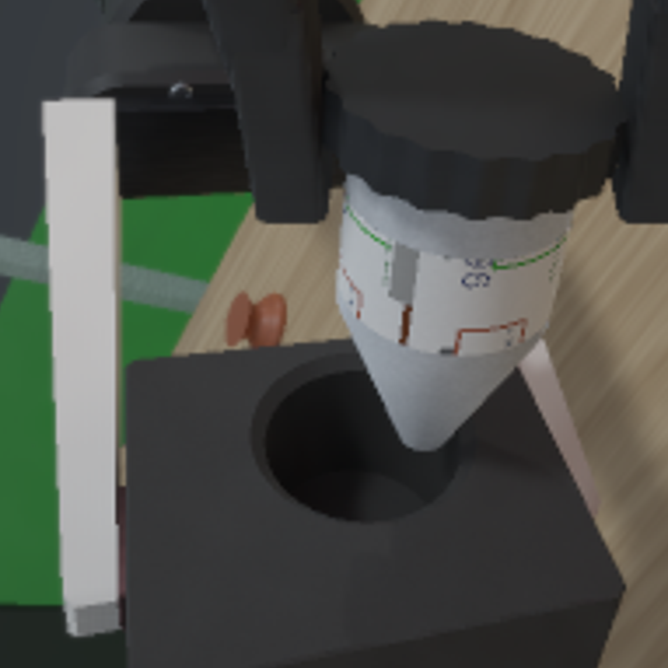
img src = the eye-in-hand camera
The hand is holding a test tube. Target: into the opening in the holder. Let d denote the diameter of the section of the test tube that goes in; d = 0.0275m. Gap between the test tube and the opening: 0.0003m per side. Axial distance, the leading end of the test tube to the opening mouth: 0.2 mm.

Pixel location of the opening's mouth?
(365, 430)
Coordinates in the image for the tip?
(422, 432)
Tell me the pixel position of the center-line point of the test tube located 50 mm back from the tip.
(470, 126)
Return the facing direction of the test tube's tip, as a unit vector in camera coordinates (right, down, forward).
[-0.12, 0.85, 0.52]
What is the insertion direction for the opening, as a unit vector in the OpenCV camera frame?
[-0.12, 0.85, 0.52]
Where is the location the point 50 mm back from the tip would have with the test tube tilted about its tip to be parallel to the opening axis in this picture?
(470, 126)
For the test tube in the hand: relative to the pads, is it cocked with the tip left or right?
Left
